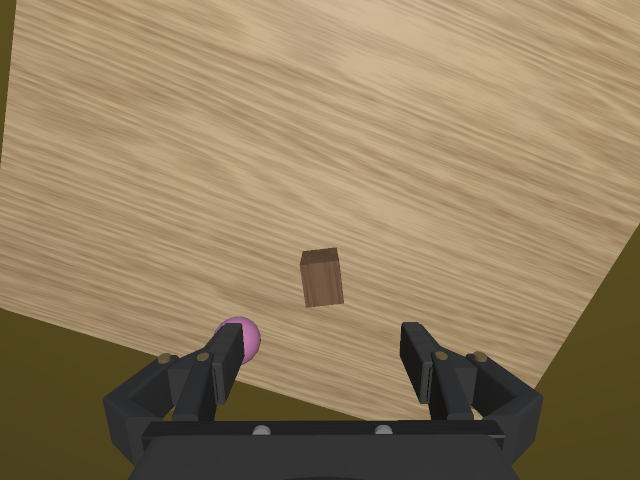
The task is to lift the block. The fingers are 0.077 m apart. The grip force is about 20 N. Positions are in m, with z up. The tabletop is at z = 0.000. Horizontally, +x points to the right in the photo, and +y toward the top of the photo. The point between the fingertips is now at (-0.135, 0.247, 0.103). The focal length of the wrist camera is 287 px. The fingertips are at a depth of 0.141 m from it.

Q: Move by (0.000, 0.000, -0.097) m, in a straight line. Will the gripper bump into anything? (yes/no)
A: no

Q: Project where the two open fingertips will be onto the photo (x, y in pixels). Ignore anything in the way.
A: (274, 272) and (368, 271)

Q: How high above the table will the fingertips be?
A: 0.006 m

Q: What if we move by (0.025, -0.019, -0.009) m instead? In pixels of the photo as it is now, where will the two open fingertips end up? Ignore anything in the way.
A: (297, 361) and (440, 361)

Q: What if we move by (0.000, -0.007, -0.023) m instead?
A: (255, 328) and (388, 327)
